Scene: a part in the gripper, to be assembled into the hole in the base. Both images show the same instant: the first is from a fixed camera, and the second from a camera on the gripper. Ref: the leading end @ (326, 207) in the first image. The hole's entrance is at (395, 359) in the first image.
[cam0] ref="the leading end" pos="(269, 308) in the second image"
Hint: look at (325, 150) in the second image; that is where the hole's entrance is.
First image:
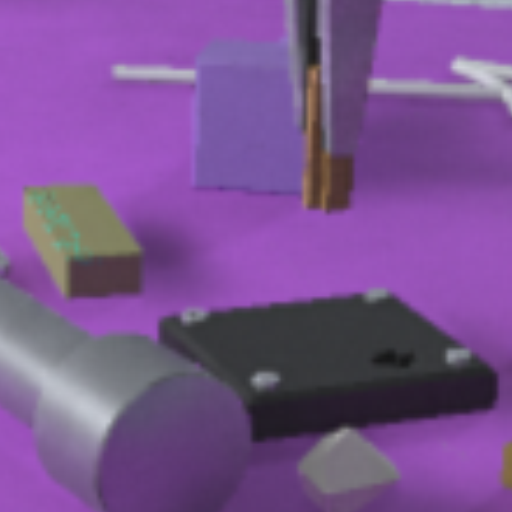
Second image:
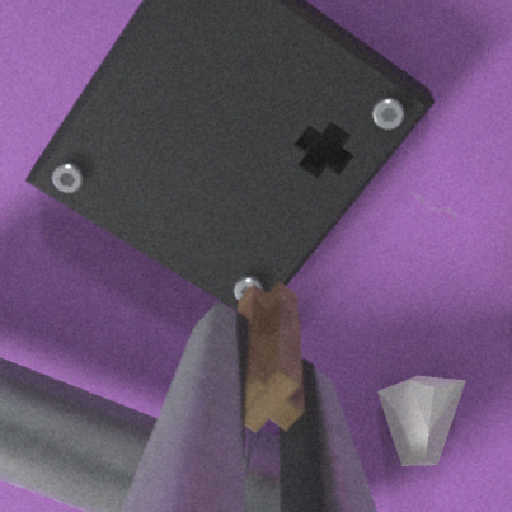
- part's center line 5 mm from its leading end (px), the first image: (328, 180)
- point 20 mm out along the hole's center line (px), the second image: (332, 198)
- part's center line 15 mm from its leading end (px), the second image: (268, 359)
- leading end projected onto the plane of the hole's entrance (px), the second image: (268, 217)
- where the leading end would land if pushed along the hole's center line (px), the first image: (320, 367)

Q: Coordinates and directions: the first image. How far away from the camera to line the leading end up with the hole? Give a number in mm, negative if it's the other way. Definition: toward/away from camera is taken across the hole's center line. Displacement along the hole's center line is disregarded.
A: +6.0

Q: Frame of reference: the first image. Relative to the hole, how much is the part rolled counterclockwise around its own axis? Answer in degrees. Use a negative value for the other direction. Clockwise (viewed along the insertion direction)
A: -4

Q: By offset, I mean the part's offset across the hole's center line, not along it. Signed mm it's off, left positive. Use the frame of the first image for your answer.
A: 13.9 mm

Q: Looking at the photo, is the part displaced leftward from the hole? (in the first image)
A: Yes

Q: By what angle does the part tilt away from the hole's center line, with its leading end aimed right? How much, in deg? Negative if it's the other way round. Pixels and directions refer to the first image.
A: -1
